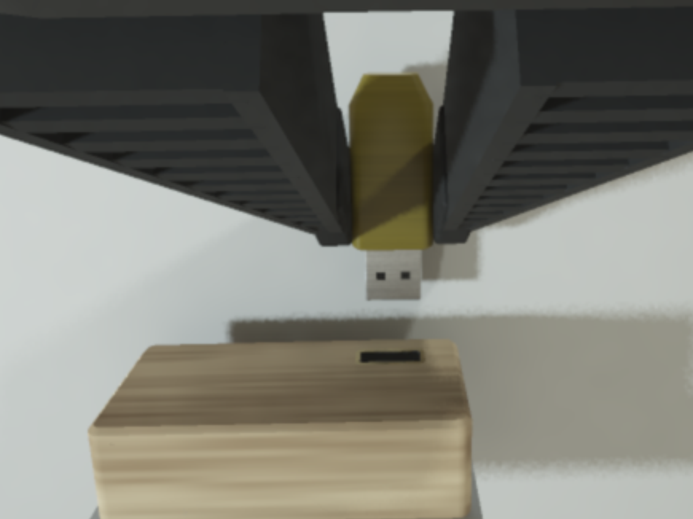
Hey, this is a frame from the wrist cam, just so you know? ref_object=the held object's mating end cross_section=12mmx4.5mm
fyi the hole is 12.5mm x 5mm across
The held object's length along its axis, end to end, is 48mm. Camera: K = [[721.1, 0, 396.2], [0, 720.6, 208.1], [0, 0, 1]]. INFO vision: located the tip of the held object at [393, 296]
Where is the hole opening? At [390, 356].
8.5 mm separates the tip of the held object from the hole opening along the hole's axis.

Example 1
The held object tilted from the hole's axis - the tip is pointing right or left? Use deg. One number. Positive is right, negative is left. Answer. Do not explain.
0
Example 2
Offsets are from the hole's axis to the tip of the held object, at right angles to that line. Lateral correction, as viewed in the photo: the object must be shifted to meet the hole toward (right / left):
Left
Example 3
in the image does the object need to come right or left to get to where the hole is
left
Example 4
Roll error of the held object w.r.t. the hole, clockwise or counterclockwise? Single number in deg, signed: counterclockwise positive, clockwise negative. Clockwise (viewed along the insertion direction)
0
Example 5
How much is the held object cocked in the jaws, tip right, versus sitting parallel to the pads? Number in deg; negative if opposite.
0
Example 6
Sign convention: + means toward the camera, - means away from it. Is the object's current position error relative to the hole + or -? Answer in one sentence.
The error is -.
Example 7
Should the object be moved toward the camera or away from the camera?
toward the camera
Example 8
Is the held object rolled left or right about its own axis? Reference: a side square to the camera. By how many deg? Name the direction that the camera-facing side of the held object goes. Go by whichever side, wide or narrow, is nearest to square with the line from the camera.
0 degrees
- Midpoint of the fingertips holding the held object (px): [392, 201]
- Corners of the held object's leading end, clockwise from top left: [366, 293], [420, 292], [421, 300], [365, 301]
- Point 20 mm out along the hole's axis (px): [388, 265]
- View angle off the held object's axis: 68 degrees
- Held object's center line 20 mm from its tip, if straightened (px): [391, 208]
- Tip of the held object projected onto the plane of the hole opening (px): [394, 332]
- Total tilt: 0 degrees
